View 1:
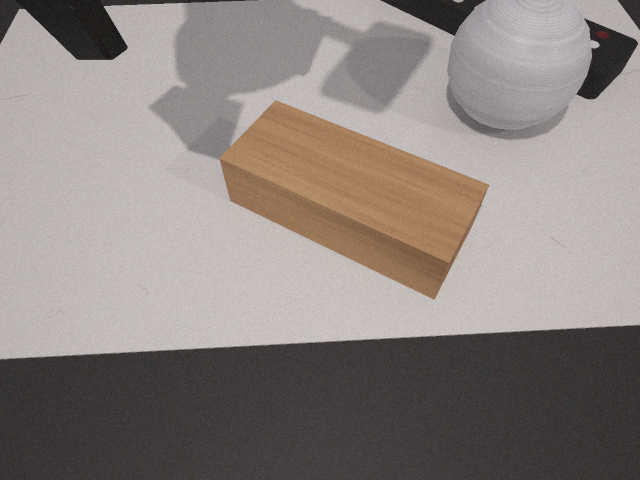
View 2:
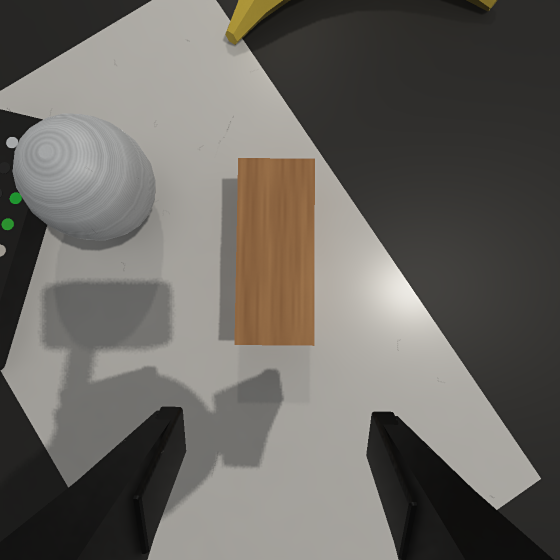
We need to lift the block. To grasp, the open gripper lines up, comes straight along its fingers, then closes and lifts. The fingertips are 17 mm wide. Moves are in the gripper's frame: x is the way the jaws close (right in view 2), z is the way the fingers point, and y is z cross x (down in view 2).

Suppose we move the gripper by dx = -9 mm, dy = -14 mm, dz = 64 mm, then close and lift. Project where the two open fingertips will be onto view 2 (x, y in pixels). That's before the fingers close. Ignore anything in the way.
(204, 319) and (322, 322)

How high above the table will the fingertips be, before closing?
25 mm

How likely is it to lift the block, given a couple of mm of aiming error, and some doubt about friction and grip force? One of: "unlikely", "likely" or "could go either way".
likely

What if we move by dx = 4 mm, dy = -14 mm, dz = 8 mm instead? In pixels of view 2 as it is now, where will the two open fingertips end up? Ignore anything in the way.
(200, 382) and (377, 386)

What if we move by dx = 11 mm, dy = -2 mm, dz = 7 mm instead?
(219, 411) and (392, 415)

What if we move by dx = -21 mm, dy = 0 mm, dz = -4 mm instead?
(120, 438) and (311, 442)
